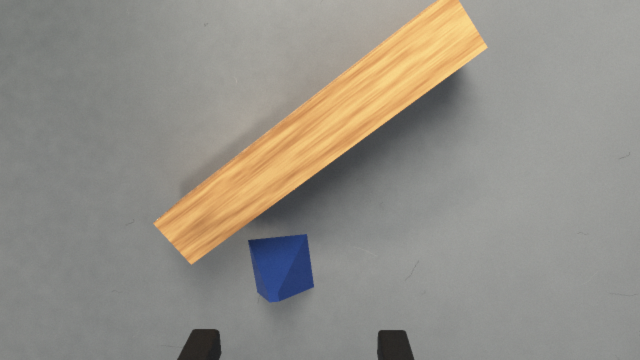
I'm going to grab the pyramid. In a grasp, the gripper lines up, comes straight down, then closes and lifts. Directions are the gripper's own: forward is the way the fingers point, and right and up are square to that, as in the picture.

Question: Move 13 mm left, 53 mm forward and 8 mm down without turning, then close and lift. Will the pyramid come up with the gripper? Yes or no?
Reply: Yes

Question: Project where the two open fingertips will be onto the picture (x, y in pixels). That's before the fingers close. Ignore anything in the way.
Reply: (225, 281) and (336, 281)
